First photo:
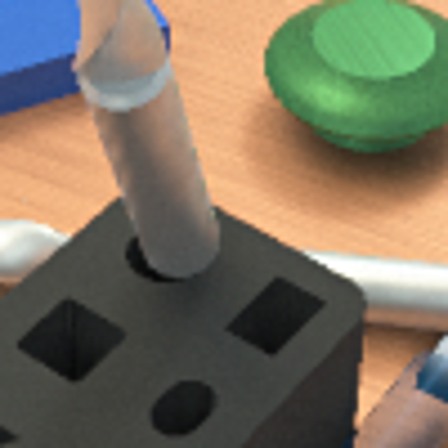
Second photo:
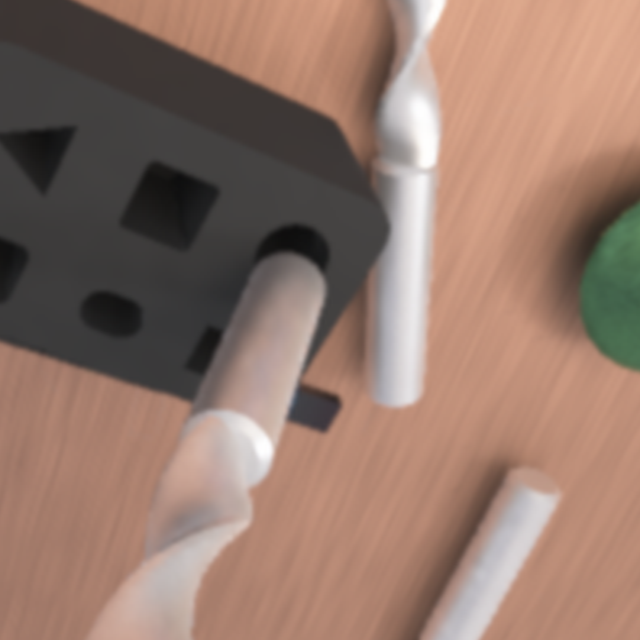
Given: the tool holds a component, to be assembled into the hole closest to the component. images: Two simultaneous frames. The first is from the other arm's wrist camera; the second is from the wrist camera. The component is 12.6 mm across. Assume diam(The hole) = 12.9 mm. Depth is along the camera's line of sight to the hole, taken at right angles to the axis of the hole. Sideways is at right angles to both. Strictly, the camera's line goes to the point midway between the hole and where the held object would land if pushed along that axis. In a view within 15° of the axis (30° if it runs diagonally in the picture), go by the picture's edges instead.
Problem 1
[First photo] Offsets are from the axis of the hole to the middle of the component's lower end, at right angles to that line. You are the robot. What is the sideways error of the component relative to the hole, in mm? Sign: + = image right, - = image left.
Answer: +2.8 mm
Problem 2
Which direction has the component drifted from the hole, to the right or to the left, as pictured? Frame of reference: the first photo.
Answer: It has drifted to the right.
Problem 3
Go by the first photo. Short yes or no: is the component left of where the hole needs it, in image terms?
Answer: No
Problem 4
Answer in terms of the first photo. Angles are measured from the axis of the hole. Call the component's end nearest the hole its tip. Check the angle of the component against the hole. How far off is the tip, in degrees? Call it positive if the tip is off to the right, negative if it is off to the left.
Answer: +8°
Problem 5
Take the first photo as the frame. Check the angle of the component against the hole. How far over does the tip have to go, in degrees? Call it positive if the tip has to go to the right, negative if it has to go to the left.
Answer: -8°
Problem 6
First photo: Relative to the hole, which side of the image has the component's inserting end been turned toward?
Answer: Right
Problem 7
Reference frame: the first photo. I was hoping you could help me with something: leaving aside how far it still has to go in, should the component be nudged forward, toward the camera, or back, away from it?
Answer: back
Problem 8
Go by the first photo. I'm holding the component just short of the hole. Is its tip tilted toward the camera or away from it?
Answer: Away from the camera.
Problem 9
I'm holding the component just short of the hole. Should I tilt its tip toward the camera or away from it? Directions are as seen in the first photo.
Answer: Toward the camera.
